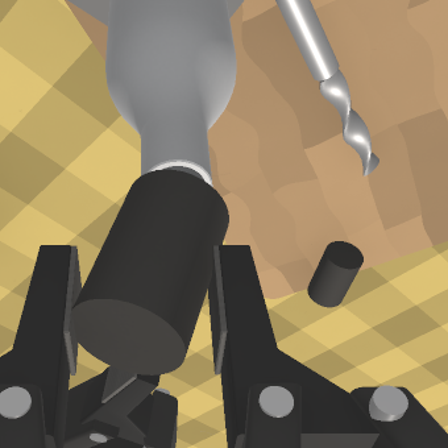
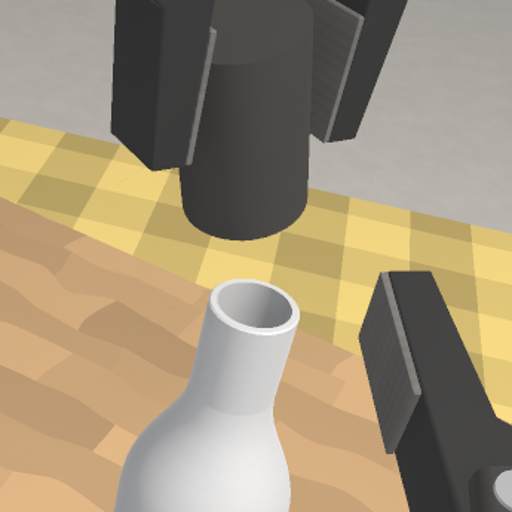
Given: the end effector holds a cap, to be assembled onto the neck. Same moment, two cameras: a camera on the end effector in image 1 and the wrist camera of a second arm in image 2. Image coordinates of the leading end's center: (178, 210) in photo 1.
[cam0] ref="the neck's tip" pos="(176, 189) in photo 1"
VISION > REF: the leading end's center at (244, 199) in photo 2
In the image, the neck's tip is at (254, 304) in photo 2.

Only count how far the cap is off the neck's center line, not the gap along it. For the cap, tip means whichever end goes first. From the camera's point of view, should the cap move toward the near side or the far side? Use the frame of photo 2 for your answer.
Toward the near side.
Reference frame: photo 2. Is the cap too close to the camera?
No.
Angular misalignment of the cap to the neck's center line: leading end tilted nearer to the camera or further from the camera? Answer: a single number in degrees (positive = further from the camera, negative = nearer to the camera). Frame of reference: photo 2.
13
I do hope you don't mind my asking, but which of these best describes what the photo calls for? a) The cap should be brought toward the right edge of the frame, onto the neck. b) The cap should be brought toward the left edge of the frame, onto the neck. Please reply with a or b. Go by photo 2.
a
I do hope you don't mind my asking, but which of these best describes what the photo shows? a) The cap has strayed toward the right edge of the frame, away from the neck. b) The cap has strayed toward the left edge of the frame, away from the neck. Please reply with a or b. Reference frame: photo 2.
b
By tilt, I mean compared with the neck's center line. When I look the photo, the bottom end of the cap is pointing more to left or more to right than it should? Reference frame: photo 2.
right
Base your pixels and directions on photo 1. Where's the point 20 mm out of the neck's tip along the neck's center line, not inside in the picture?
(180, 259)
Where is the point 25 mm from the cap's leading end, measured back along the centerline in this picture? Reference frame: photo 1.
(136, 315)
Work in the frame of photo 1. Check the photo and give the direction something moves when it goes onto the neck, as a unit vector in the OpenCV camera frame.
[-0.01, -0.78, 0.63]
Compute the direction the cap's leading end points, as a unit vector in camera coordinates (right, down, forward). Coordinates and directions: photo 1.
[0.29, -0.76, 0.58]
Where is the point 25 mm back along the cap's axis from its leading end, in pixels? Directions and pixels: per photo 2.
(239, 56)
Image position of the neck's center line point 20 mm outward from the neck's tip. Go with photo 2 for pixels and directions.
(284, 195)
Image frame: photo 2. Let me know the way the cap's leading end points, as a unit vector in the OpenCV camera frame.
[0.14, 0.63, 0.76]
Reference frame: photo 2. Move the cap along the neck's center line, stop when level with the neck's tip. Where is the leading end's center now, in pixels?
(225, 278)
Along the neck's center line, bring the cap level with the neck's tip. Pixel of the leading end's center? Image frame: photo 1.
(175, 158)
